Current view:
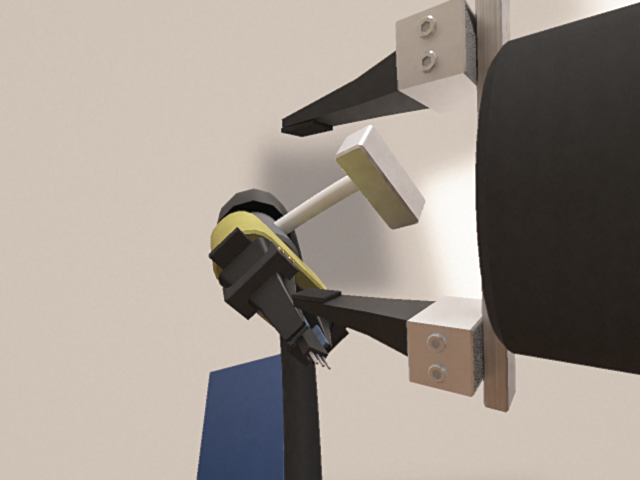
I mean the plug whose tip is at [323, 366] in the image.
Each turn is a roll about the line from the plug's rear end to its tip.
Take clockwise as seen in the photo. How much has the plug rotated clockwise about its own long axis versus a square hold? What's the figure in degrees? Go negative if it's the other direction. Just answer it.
-13
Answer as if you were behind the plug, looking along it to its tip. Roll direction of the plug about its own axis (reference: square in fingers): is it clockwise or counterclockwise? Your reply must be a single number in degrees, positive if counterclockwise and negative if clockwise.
-13
